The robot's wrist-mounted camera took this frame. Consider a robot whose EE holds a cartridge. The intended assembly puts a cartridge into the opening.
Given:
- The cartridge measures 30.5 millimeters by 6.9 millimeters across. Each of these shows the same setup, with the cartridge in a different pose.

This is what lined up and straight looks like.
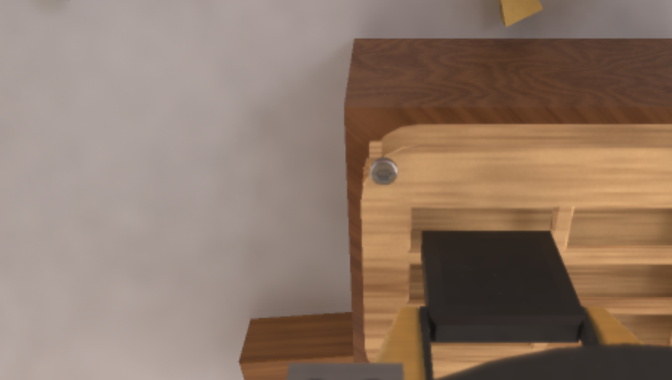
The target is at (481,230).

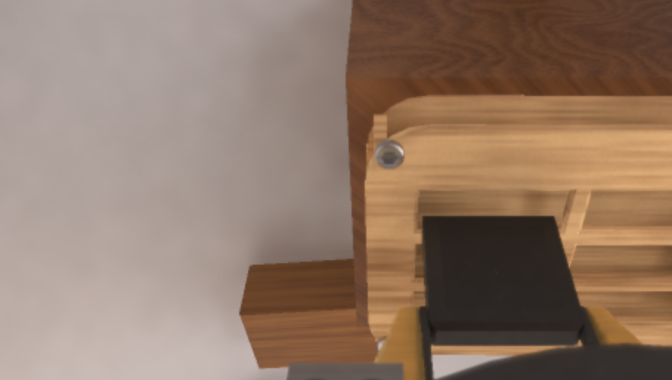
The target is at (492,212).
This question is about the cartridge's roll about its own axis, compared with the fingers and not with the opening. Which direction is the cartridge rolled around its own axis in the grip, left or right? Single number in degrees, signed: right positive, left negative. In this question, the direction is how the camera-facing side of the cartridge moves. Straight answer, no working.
0
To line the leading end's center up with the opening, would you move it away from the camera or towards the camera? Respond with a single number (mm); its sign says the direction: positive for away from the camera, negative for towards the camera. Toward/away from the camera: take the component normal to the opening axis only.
-2
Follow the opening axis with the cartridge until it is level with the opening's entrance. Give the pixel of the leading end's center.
(485,222)
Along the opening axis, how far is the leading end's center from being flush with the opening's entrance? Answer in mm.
1 mm

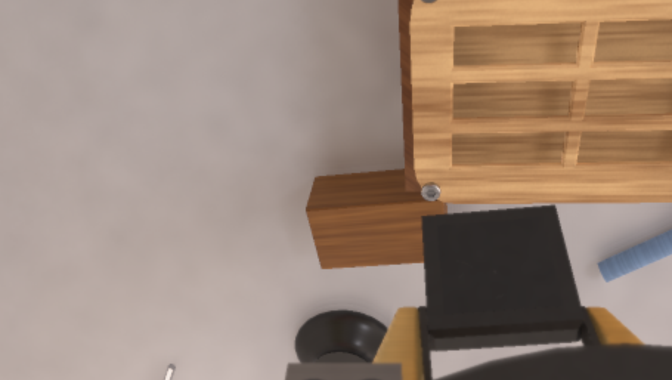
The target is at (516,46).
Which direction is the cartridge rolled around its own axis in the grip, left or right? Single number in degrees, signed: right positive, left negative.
-6
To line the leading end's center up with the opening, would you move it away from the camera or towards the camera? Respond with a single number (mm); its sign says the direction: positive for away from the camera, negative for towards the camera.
-15
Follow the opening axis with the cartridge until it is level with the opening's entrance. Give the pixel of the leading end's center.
(479,104)
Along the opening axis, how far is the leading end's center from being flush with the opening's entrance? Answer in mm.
60 mm

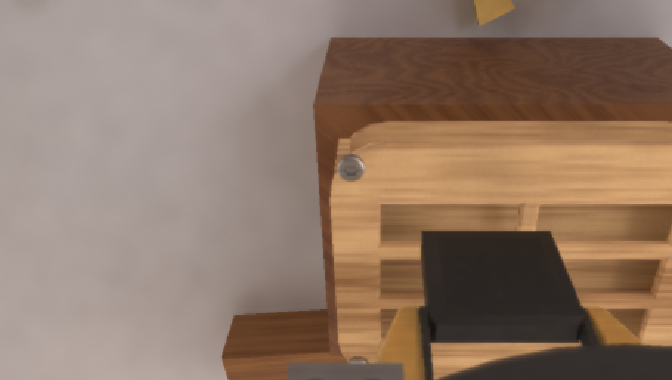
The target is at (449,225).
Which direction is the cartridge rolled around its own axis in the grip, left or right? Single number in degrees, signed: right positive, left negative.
0
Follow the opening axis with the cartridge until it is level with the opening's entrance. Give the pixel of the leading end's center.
(480,223)
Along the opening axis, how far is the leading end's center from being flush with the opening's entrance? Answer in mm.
8 mm

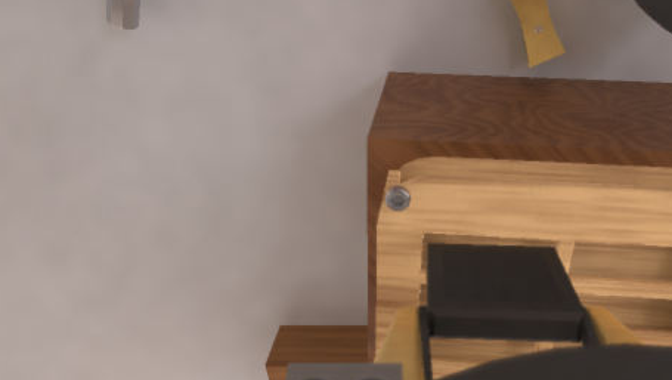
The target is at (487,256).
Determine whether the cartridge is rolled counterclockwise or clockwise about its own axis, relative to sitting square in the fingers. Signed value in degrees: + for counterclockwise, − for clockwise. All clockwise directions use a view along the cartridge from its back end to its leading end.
-1
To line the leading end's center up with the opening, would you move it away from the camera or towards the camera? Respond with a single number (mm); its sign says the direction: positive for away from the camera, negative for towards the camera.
+7
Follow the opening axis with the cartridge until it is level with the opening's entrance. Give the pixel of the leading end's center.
(487,232)
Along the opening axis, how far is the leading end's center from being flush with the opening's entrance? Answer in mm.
12 mm

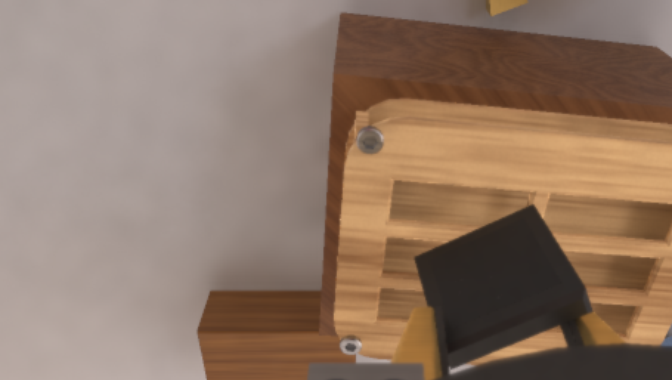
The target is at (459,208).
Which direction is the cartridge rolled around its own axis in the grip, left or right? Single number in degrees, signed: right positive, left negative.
-24
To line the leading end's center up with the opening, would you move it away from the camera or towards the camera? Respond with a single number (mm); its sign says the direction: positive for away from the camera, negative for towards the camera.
-3
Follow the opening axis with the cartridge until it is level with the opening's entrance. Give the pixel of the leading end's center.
(469,216)
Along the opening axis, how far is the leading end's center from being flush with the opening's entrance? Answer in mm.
11 mm

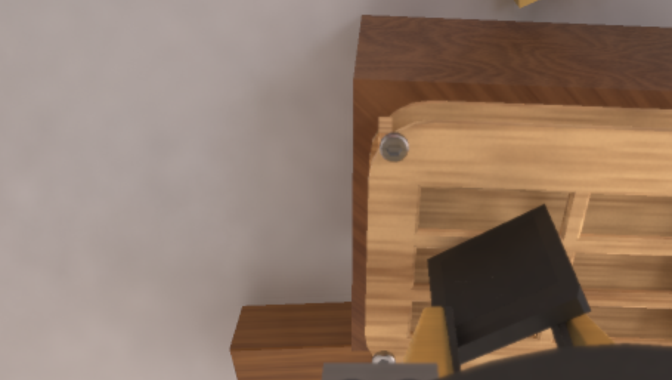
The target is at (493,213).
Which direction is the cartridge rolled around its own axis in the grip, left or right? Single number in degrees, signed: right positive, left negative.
-30
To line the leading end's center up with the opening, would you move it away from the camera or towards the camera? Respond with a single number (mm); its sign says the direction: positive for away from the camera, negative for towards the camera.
-6
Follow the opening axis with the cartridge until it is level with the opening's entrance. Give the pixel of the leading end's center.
(488,237)
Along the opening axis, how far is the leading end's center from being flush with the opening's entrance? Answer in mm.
1 mm

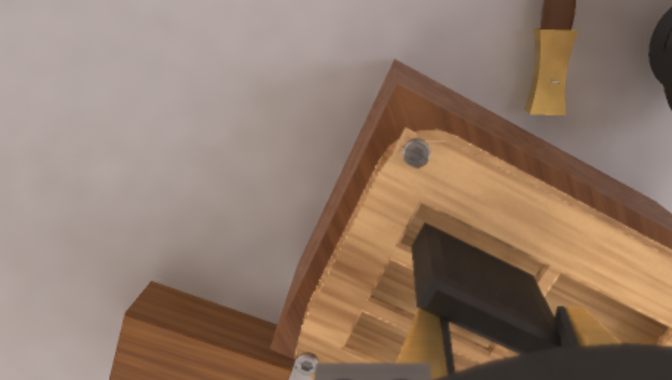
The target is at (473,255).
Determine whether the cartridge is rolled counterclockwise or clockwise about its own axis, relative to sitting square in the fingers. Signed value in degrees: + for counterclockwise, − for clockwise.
-27
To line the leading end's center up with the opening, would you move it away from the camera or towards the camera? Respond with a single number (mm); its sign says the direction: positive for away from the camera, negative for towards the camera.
-1
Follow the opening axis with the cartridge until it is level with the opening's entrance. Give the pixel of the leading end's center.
(472,258)
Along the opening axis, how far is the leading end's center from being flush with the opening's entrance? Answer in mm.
0 mm
